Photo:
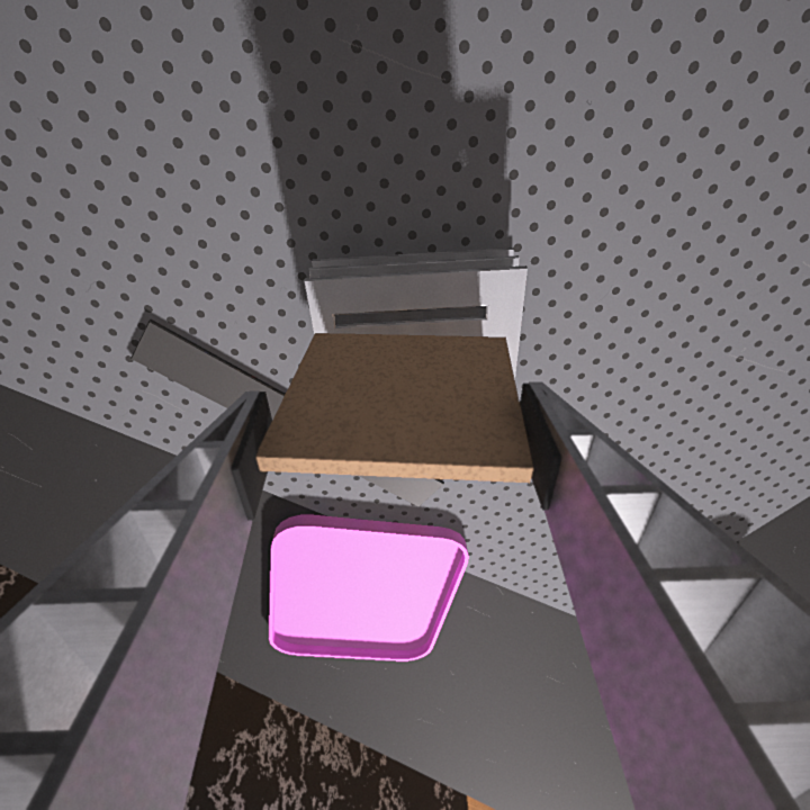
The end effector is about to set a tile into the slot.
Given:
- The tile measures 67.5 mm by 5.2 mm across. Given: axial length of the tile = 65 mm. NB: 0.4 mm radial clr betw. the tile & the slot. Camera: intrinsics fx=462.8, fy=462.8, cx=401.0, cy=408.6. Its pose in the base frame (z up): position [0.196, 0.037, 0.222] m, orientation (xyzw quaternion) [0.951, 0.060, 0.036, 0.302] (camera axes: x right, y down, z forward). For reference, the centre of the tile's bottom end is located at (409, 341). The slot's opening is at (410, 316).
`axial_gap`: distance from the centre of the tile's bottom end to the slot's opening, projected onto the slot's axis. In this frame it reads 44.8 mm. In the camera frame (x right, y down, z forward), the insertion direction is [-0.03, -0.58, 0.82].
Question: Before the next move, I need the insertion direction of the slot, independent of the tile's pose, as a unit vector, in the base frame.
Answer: [0.00, 0.00, -1.00]

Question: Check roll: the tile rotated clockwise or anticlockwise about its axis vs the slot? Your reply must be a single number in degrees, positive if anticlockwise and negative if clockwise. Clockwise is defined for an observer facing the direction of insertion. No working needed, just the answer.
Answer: -2

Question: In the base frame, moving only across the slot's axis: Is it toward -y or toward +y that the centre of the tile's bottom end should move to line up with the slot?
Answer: -y

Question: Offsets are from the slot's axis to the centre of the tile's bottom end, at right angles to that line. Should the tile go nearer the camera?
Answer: No

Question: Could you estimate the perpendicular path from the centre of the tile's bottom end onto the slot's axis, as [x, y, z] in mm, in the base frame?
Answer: [4.3, -10.2, 0.0]

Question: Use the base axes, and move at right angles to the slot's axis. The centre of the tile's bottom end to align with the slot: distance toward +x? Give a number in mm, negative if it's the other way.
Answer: 4.3

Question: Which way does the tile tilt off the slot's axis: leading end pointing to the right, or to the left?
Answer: right

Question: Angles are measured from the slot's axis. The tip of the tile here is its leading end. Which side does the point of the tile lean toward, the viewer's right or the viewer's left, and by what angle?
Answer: The viewer's right, 7°

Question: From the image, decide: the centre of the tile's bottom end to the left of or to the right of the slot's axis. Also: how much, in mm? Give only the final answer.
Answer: 1.7 mm left

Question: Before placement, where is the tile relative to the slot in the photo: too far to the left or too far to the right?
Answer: It's too far to the left.

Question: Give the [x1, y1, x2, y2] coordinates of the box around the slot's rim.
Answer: [333, 306, 487, 327]

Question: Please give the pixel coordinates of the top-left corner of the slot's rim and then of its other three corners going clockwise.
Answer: (333, 315), (487, 306), (486, 318), (335, 327)

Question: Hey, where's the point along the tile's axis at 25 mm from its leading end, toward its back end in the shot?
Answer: (403, 379)

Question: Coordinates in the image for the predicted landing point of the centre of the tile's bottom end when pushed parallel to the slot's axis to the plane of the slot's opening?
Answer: (404, 293)

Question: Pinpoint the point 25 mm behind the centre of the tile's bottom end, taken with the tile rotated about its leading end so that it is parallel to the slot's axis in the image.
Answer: (412, 377)
